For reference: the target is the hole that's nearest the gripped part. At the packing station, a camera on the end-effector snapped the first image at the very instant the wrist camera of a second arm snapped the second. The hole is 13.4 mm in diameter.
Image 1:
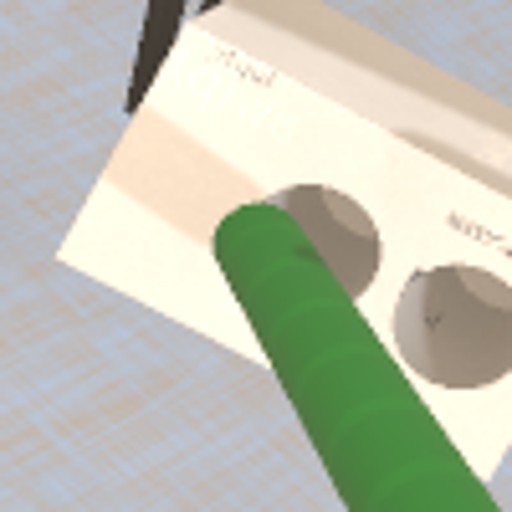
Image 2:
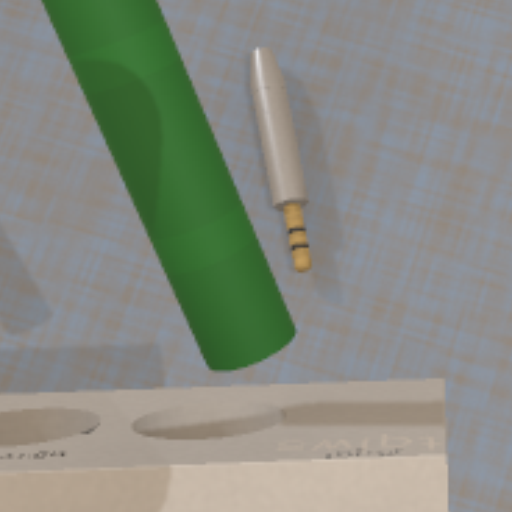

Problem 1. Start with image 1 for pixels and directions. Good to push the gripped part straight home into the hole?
Not yet. Tilt the gripped part's back end 22 degrees to the left, pivoting on its tip. Shift the gripped part 0.003 m to the right and 0.002 m toward the bottom of the picture. Then slide it straight in.
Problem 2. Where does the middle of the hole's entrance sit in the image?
(312, 248)
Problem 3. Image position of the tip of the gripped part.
(258, 244)
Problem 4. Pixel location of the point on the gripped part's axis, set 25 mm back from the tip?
(293, 300)
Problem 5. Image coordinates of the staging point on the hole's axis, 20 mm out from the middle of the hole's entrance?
(256, 302)
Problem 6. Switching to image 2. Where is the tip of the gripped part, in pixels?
(251, 347)
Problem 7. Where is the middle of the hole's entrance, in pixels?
(210, 419)
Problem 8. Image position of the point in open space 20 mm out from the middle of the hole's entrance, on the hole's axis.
(198, 193)
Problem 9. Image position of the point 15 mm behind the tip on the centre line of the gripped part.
(184, 193)
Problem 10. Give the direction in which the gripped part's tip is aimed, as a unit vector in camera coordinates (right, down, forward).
[0.31, 0.89, 0.34]
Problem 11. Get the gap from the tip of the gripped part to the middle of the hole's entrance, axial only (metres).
0.006
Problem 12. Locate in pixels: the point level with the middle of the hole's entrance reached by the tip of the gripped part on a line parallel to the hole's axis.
(255, 418)
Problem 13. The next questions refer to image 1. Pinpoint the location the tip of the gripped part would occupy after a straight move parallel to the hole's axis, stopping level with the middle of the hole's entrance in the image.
(276, 228)
